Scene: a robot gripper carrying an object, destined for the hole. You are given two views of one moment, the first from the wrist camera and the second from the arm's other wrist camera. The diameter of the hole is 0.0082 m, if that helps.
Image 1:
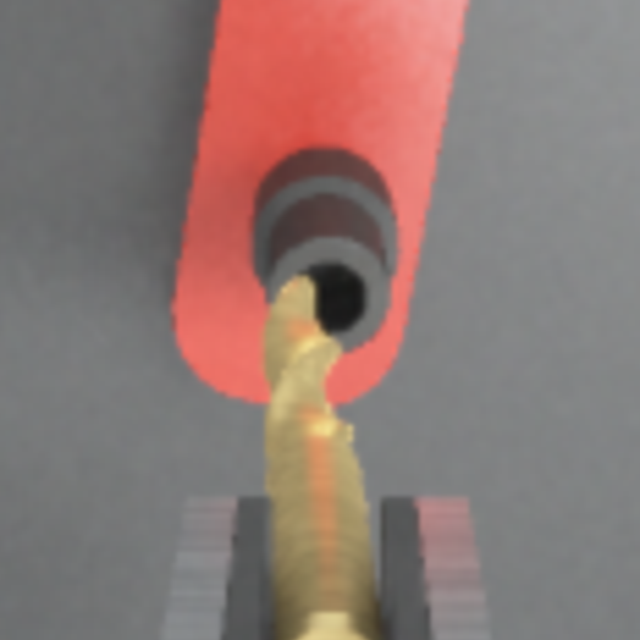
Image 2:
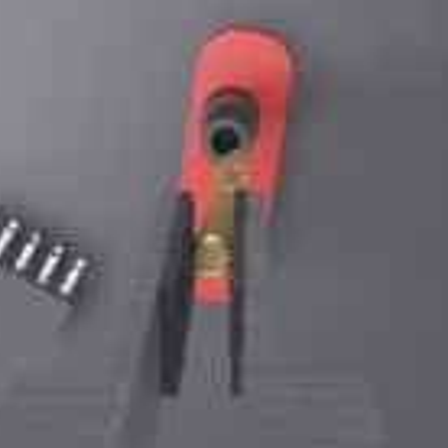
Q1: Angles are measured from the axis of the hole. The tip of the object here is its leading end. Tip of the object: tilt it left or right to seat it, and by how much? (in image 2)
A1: Left by 2°

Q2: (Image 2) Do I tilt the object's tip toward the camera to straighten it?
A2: Yes.

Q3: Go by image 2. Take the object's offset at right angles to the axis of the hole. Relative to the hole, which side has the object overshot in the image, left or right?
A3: Right

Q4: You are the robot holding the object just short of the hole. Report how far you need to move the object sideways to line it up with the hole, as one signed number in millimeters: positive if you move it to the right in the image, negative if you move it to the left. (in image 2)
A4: -3.7 mm

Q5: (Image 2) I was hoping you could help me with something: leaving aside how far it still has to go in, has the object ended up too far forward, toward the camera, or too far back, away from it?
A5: back

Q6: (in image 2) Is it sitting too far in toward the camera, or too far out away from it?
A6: Too far out away from it
